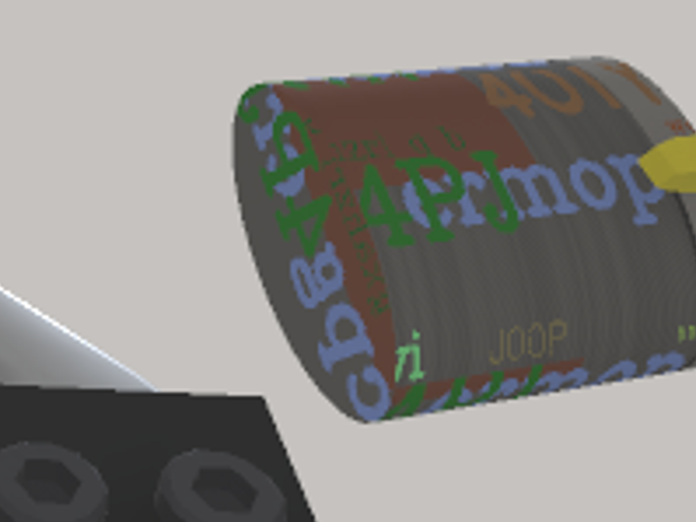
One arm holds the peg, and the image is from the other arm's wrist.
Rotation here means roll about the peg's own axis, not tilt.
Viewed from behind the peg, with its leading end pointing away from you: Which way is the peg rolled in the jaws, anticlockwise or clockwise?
anticlockwise
